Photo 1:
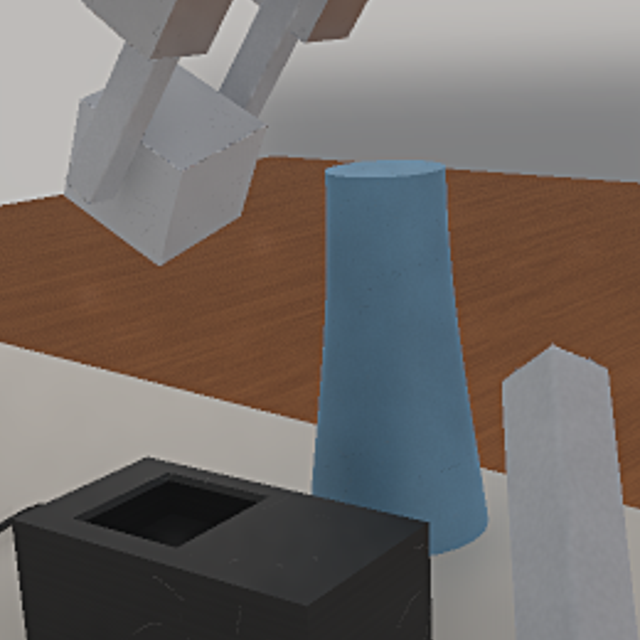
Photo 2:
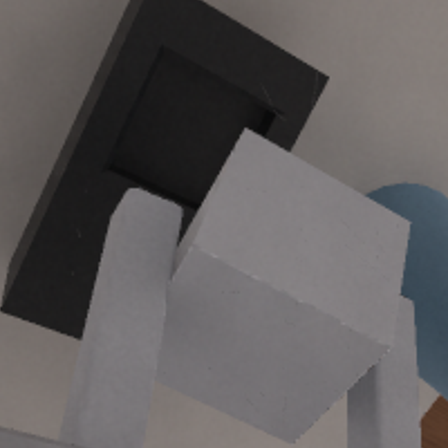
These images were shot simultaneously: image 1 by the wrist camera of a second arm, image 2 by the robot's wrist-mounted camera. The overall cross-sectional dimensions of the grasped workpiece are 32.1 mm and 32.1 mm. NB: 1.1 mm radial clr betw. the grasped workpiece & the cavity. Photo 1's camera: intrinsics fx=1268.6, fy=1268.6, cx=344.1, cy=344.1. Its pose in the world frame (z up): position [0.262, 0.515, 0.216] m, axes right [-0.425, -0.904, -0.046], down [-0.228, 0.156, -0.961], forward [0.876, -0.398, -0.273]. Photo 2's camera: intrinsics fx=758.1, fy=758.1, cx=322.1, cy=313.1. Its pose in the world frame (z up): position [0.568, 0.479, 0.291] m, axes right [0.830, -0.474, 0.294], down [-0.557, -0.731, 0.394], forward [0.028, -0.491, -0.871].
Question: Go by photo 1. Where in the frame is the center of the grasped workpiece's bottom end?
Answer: (153, 206)

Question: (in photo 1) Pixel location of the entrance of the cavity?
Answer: (172, 507)

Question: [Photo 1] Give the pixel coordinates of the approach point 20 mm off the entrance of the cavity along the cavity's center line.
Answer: (165, 437)

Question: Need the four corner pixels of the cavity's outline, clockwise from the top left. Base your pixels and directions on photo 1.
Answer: (80, 517), (168, 475), (261, 497), (176, 544)

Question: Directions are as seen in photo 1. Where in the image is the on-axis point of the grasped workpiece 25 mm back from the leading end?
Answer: (172, 128)

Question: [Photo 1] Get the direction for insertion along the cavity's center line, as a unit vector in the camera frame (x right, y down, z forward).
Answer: [0.05, 0.96, 0.27]

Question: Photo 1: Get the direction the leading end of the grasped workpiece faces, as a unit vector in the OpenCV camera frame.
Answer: [-0.28, 0.69, 0.67]

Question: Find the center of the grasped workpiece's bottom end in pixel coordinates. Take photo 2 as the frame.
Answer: (287, 235)

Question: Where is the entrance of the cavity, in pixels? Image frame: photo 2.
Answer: (194, 142)

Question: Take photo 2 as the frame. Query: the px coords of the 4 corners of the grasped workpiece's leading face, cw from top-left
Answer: (245, 126), (410, 221), (321, 323), (176, 248)

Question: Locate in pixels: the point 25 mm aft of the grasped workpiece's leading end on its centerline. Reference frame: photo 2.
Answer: (255, 334)

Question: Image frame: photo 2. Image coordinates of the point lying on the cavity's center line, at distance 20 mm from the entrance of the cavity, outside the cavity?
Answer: (206, 158)

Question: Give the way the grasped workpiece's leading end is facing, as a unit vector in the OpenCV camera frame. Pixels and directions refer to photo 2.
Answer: [0.17, -0.70, 0.69]

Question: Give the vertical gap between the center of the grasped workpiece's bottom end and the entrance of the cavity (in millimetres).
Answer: 80.8 mm

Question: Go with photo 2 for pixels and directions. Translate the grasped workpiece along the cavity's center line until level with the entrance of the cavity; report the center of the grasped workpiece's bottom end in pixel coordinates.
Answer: (212, 145)

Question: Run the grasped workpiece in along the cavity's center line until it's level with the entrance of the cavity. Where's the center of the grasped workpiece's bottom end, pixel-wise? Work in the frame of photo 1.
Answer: (179, 500)

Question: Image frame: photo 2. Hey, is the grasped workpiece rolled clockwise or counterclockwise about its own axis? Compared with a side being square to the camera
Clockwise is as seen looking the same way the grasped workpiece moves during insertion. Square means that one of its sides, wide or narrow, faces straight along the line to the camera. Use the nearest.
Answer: Clockwise

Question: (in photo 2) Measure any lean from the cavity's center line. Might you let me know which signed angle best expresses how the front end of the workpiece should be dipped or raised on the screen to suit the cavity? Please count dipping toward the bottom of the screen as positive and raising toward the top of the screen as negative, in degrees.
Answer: +21°

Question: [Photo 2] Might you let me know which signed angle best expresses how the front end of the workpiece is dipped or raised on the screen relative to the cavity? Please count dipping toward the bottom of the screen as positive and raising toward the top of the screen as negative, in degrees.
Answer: -21°

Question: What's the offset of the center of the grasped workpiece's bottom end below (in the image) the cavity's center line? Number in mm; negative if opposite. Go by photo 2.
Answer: +1.1

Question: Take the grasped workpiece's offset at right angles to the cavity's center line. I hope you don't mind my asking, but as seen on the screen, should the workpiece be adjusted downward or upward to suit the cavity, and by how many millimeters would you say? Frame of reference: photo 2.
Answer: Upward, 1.1 mm

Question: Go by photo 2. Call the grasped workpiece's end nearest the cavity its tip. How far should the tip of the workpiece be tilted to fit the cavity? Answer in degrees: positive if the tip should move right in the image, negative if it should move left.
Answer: -26°

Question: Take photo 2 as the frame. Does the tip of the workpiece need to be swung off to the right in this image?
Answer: No.

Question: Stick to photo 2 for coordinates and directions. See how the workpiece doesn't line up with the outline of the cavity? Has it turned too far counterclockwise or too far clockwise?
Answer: counterclockwise

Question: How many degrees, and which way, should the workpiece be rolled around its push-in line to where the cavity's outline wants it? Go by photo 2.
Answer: 3° clockwise.

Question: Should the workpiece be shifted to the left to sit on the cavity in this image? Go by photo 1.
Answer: Yes

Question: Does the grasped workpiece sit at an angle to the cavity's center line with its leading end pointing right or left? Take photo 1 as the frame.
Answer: Left

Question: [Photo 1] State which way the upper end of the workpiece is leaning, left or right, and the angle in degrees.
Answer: Right, 14 degrees

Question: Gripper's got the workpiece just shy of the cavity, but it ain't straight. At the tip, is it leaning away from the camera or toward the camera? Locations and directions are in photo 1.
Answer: Away
